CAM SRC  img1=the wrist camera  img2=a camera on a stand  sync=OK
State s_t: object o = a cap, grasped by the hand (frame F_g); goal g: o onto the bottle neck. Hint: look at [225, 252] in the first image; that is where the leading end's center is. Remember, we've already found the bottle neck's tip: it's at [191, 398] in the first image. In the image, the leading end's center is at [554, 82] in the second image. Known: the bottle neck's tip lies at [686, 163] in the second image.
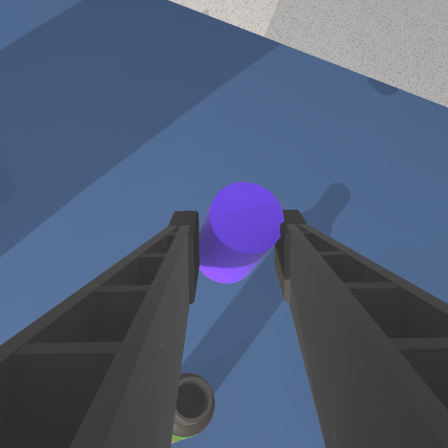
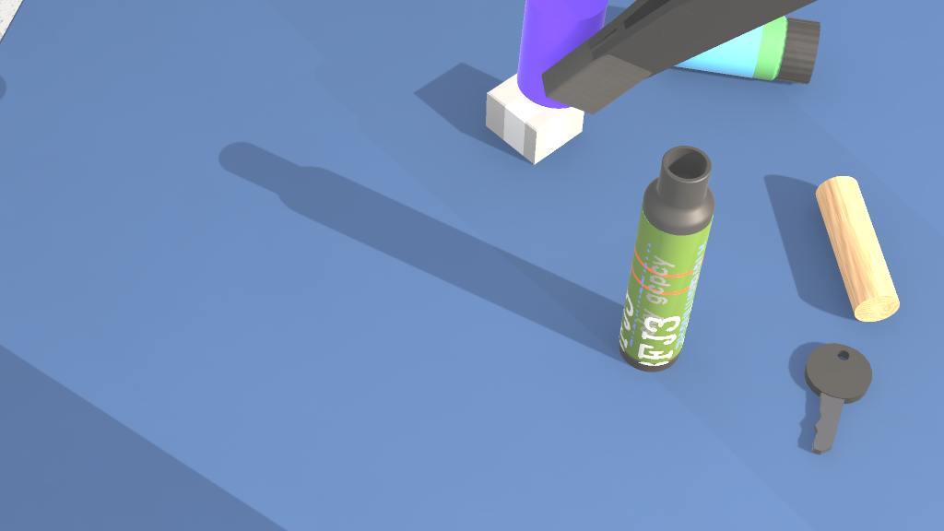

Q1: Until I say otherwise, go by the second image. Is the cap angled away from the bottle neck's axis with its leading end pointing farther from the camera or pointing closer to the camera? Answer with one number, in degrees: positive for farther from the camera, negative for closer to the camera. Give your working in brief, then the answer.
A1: If it were straight, the cap would be seen about 45° from end-on
It's seen about 46° from end-on
Its tail end leans 46 - 45 = 1° farther from the camera, so its leading end points closer to the camera
Answer: -1

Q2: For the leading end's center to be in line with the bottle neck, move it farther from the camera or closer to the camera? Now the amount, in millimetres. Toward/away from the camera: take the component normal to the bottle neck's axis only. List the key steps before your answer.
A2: Leading end at [554, 82], bottle neck at [686, 163]
Gap along the axis ≈ 32.5 mm
Pushed straight on, it lands at [547, 164]
Its miss has a component of 19.5 px closer to the camera
Scale that way ≈ 2.63 px/mm
Offset = 19.5 / 2.63 = 7.4 mm
Answer: 7.4 mm farther
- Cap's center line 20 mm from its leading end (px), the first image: [238, 230]
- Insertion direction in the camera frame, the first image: [-0.19, 0.50, 0.84]
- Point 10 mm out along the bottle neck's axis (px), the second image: [691, 139]
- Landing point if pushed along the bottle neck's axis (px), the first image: [209, 283]

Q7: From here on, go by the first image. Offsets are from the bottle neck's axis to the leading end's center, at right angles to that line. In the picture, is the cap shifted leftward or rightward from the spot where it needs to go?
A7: It's shifted rightward.

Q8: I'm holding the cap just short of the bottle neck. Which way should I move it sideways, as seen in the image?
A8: Left.
